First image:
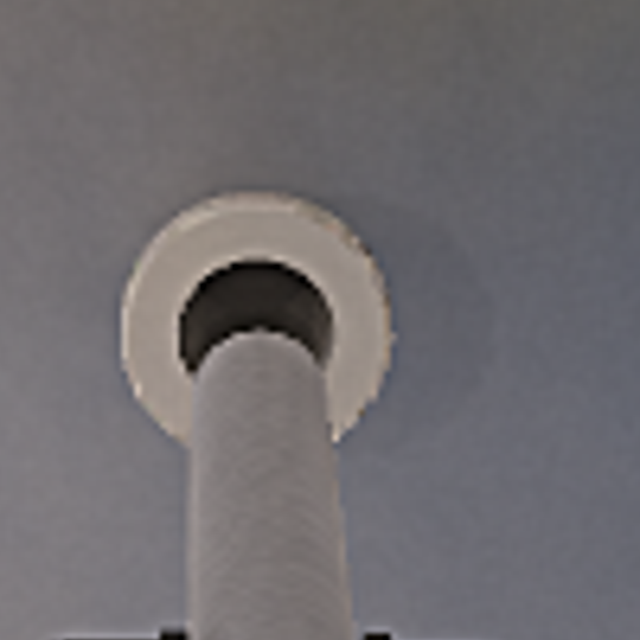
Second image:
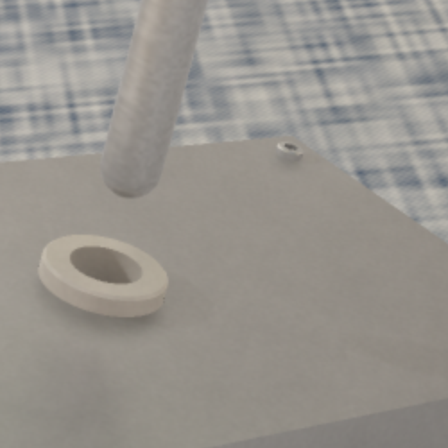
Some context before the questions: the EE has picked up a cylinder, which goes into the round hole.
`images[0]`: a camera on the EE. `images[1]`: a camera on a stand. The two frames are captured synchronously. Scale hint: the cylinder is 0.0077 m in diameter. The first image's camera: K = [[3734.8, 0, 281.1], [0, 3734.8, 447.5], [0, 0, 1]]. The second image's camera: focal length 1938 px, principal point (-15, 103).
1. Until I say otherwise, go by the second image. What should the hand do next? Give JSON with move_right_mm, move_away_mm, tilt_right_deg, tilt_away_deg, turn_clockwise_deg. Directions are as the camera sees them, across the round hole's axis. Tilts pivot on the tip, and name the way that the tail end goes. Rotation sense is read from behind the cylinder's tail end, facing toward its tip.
{"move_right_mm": 0.0, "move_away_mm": 0.0, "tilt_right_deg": 0, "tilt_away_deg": 0, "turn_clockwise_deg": 0}
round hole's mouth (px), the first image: (256, 335)
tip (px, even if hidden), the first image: (258, 381)
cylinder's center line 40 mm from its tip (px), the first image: (269, 613)
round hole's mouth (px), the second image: (106, 264)
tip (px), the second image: (124, 194)
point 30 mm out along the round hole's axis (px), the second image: (162, 46)
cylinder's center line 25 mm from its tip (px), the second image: (172, 8)
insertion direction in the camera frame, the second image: [-0.20, 0.90, 0.39]
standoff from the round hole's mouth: 1.00 cm
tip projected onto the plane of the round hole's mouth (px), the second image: (106, 264)
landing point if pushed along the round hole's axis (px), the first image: (256, 335)

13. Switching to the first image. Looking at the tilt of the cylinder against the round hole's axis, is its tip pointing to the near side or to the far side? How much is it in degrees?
0 degrees
